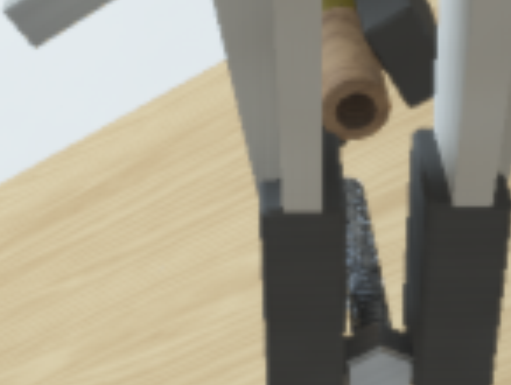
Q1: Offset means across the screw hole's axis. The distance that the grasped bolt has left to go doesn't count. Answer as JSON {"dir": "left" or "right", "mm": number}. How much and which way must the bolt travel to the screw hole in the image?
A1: {"dir": "right", "mm": 2.7}

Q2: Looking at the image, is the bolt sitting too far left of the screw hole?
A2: Yes
